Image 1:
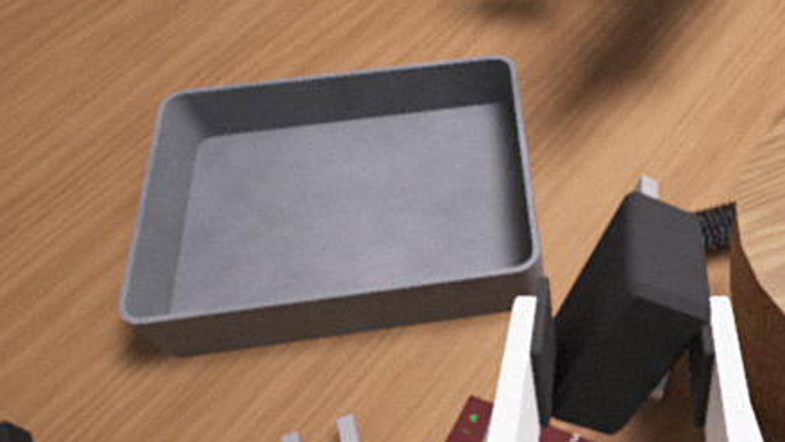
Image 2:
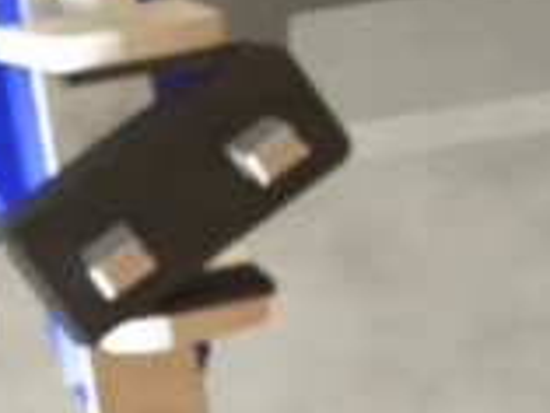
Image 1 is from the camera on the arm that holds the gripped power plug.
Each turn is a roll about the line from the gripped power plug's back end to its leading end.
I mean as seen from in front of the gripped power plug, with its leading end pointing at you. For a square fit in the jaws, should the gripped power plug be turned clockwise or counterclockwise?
clockwise
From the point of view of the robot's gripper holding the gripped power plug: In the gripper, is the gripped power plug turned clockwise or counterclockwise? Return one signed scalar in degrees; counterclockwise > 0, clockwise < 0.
-26
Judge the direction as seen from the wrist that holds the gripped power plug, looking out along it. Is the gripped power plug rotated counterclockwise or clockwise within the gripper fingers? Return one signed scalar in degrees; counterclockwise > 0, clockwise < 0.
-26
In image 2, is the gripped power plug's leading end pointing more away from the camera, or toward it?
toward
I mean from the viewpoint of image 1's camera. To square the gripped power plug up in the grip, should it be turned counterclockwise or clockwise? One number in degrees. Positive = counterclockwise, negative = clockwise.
26
